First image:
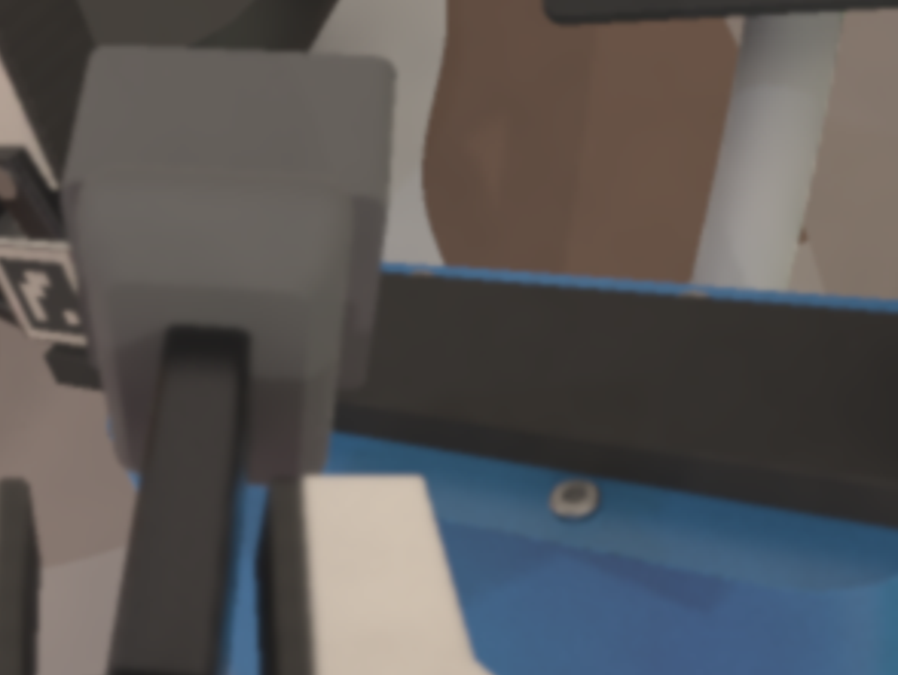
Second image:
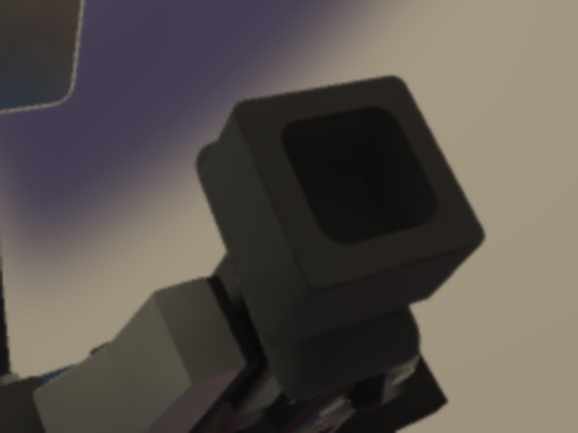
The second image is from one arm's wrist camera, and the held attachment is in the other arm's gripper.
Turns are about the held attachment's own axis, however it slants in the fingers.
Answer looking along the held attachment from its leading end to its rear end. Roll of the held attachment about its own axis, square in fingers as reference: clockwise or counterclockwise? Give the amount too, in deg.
Clockwise, 4.1°
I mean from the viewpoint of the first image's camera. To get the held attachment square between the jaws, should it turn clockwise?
Yes
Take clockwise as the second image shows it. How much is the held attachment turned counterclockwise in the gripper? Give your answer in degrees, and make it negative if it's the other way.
-4.1
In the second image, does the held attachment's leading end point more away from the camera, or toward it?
Toward
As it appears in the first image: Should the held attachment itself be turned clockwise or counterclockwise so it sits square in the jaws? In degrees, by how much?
Clockwise, 4.1°
